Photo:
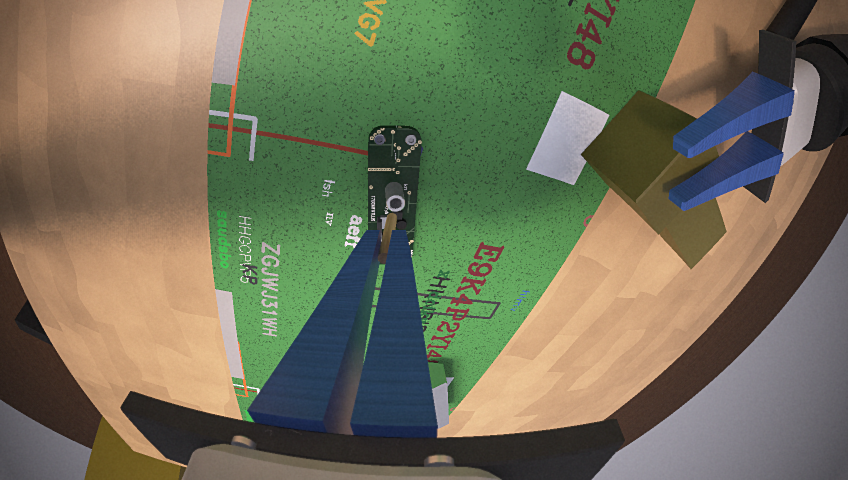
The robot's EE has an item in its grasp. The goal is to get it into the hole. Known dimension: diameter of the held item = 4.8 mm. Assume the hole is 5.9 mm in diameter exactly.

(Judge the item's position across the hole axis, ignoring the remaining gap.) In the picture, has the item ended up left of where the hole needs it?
Yes

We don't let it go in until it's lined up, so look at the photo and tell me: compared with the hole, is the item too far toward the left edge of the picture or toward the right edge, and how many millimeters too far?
Toward the left edge, 3 mm

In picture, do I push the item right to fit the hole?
Yes

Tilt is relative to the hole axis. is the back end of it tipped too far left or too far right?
left

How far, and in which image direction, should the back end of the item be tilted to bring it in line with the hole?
7.4° to the right

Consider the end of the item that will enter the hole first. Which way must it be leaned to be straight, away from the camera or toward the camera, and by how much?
Toward the camera, 8.9°

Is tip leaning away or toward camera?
away

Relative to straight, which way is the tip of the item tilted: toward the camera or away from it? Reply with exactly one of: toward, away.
away
